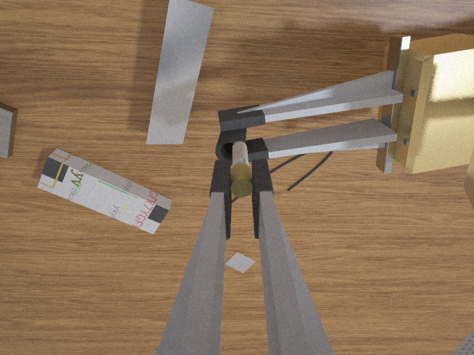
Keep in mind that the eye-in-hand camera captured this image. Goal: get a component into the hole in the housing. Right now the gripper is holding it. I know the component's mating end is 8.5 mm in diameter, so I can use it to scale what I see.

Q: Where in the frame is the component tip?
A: (239, 147)
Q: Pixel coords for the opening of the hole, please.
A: (229, 152)
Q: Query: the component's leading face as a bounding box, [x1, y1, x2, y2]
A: [233, 141, 246, 152]
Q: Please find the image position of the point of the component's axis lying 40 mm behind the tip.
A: (241, 184)
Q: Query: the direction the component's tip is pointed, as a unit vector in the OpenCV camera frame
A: [-0.03, -0.52, 0.85]
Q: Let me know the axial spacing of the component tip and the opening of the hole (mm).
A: 11 mm
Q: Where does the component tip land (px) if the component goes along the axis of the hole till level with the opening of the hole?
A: (240, 139)
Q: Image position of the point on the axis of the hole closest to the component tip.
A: (228, 160)
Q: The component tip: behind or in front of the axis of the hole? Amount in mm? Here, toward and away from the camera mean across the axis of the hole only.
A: In front, 10 mm
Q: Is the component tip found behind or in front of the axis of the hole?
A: In front
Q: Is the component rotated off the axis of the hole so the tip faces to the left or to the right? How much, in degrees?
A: Left, 5 degrees
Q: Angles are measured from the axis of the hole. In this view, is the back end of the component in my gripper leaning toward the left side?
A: No
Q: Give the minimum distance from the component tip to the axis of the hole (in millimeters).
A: 11 mm
